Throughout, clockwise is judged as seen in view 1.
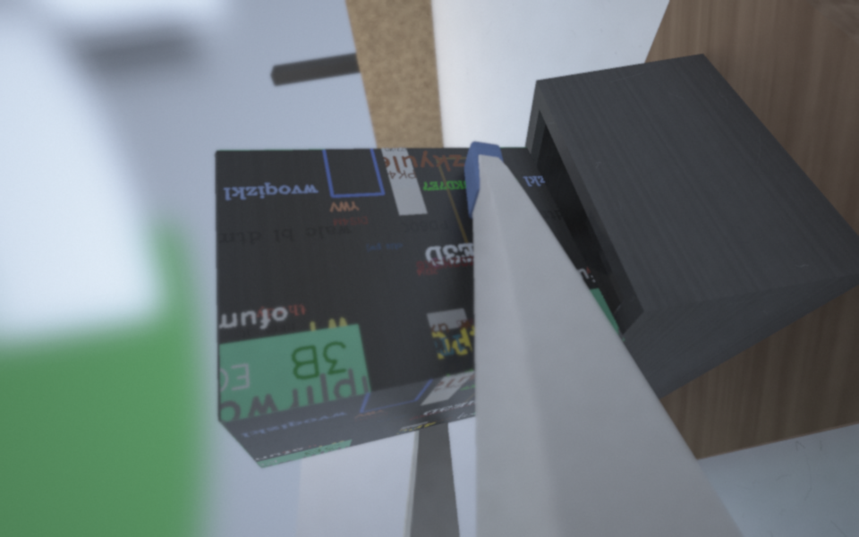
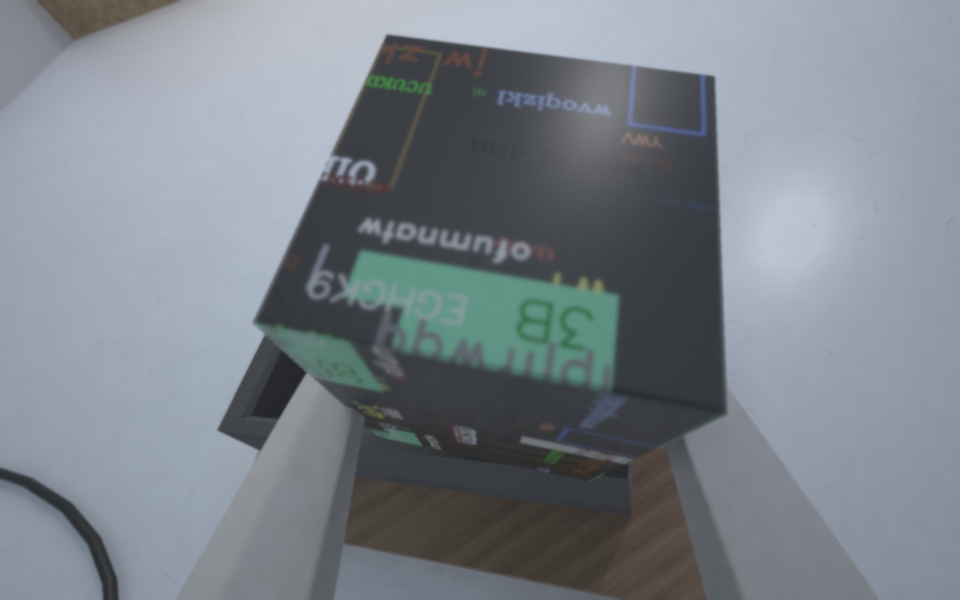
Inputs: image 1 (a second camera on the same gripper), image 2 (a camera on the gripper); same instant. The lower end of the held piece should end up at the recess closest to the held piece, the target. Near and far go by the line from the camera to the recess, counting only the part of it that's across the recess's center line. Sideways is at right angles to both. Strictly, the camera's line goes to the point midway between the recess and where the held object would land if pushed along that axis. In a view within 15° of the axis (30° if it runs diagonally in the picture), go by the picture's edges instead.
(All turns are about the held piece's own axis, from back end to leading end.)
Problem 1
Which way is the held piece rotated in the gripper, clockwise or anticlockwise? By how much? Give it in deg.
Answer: 11.8° clockwise
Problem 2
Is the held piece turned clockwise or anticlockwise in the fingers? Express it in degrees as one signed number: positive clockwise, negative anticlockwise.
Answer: 11.8
